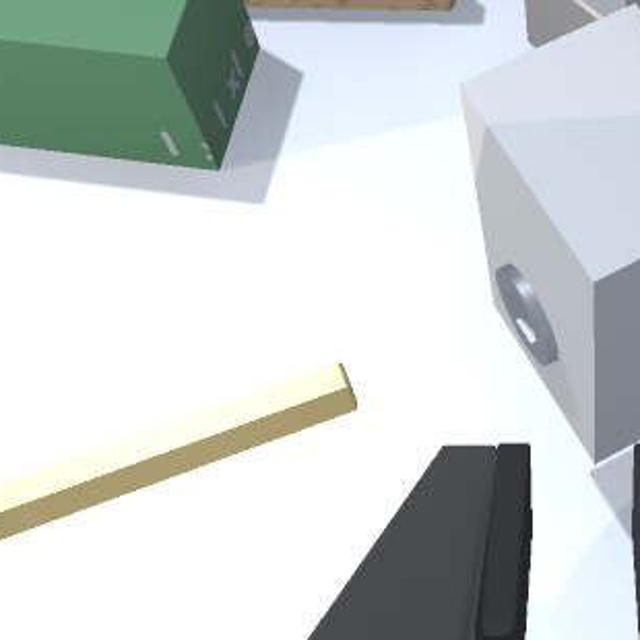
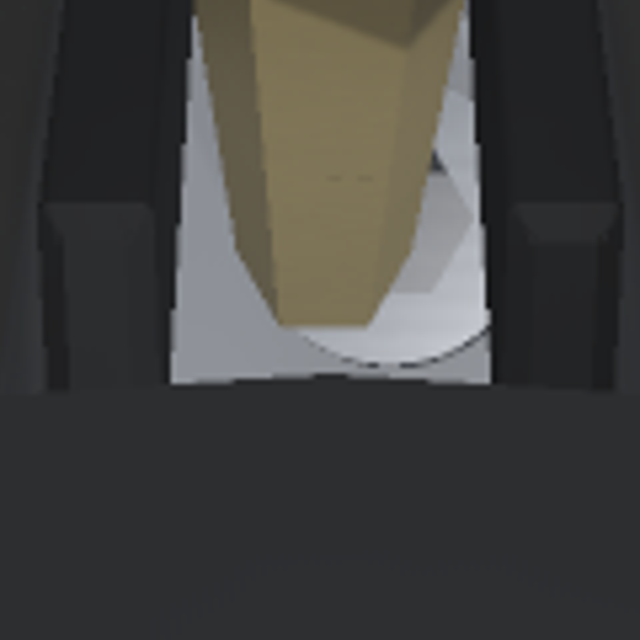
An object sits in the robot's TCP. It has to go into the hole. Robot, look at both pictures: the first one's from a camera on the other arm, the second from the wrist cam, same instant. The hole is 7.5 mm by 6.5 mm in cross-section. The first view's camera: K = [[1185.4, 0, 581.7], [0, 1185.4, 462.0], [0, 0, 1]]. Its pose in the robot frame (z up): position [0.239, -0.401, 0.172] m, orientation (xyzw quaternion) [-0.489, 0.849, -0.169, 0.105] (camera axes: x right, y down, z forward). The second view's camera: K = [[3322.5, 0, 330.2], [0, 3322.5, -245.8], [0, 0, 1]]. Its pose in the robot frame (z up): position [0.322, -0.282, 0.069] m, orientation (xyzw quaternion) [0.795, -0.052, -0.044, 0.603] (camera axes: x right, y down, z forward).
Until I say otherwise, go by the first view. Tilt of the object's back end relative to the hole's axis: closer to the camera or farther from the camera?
Farther

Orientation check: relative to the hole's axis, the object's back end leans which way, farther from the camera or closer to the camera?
Farther

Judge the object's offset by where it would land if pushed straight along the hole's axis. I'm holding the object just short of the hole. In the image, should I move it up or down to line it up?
down

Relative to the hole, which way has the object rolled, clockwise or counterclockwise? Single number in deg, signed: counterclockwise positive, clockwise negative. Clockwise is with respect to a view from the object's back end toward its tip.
0

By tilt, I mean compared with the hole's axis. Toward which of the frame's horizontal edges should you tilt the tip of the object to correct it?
Toward the top edge

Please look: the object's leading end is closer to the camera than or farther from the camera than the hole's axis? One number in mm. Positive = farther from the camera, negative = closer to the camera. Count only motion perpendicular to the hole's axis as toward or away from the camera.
-3.6

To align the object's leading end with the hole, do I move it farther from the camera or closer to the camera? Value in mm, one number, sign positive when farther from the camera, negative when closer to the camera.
3.6
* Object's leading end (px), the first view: [350, 384]
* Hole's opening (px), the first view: [521, 318]
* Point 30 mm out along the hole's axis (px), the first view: [290, 434]
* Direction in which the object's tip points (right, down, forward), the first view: [0.93, -0.35, 0.13]
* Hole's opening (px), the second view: [390, 219]
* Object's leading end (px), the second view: [323, 251]
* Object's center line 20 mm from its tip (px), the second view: [325, 168]
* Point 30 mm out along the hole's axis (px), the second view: [291, 107]
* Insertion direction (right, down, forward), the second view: [0.14, 0.27, 0.95]
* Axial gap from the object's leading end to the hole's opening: 21.6 mm
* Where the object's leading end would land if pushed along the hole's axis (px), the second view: [391, 312]
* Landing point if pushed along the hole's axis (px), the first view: [519, 299]

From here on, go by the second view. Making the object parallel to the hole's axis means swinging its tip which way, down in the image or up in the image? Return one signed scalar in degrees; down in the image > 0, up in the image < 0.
0
